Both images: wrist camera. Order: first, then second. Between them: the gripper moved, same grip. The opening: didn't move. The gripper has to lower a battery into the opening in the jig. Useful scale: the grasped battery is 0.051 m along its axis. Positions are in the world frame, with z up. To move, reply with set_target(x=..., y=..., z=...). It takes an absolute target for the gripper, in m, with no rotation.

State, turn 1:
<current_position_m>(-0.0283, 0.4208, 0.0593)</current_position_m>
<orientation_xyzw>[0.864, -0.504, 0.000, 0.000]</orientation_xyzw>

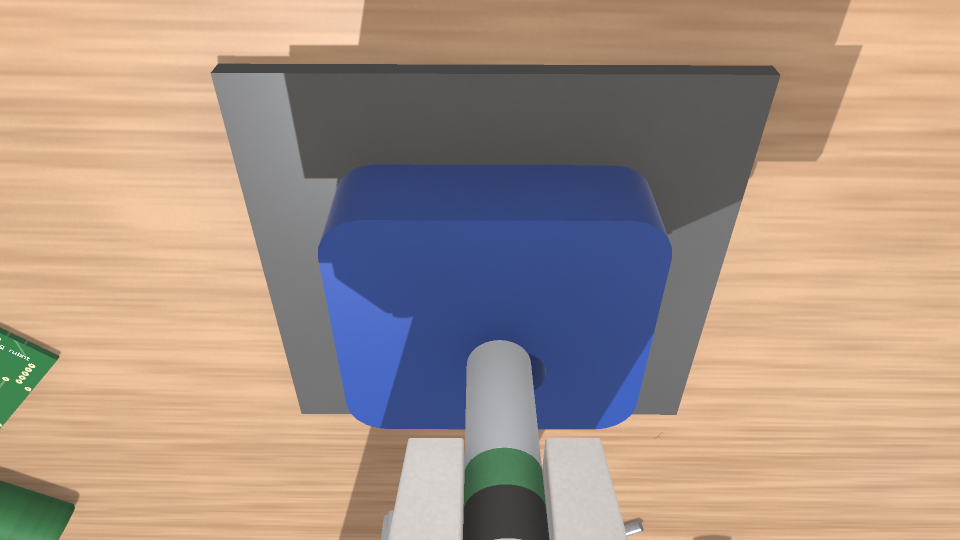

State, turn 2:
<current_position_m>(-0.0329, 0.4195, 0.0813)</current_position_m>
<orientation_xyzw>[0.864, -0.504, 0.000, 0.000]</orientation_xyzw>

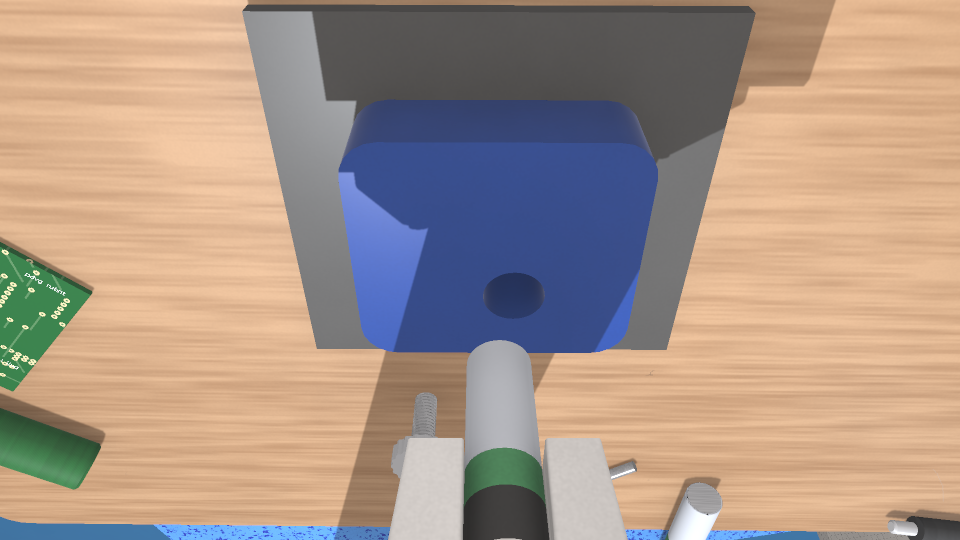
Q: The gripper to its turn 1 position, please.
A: set_target(x=-0.0283, y=0.4208, z=0.0593)

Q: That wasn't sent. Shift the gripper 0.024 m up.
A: set_target(x=-0.0329, y=0.4195, z=0.1053)
